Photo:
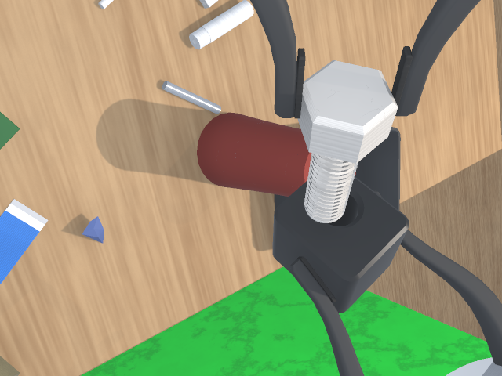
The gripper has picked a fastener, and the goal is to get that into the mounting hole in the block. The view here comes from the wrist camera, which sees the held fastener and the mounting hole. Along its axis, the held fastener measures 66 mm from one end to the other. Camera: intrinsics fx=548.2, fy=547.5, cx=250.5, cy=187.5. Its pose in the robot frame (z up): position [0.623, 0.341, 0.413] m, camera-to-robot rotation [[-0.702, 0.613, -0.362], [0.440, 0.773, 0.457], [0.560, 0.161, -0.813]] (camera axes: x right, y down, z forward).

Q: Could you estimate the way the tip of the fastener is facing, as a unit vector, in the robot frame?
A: [0.00, 0.80, -0.60]
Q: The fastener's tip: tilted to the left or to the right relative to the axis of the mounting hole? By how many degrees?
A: 0°
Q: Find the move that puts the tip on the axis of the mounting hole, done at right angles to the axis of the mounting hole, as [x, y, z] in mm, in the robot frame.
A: [-8.6, 0.7, 0.9]
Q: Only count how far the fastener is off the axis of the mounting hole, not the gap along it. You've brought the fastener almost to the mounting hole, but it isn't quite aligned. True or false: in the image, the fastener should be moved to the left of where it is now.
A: False
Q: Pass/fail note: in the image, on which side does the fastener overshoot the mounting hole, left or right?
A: Left
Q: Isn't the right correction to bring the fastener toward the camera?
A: No
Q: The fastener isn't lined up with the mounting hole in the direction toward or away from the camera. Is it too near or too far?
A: Too near
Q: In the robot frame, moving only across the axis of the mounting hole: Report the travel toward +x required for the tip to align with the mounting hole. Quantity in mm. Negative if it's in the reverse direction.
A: -8.6
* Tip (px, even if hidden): (324, 206)
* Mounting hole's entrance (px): (338, 205)
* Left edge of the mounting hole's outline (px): (317, 201)
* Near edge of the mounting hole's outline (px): (334, 223)
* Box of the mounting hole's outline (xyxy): [317, 188, 359, 223]
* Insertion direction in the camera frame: [0.02, 0.52, 0.85]
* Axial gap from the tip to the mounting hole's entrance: 9.1 mm
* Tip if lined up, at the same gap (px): (341, 194)
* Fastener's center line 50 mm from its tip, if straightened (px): (340, 126)
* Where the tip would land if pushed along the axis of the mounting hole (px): (322, 217)
